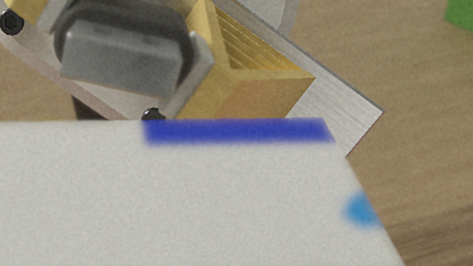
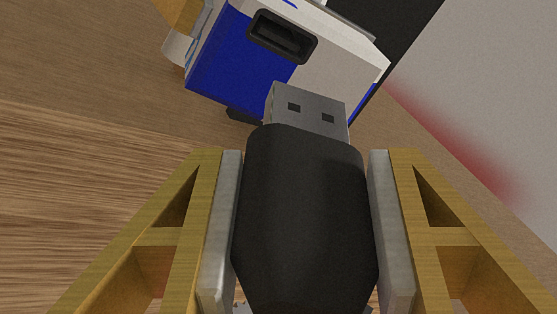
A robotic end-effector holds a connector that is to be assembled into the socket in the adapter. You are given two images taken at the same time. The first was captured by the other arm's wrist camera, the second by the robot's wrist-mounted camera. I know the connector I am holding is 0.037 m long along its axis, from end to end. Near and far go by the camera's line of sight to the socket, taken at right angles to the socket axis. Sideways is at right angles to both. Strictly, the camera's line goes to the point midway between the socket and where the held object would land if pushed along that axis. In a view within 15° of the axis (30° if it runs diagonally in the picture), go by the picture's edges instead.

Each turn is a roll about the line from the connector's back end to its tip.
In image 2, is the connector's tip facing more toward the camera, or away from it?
away
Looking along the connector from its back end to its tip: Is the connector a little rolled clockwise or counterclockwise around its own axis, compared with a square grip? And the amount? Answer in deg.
clockwise, 21°
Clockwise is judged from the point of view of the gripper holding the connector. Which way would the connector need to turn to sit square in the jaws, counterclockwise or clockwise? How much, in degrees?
counterclockwise, 21°
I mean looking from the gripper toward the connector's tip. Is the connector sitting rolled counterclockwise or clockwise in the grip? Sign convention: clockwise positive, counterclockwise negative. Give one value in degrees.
21
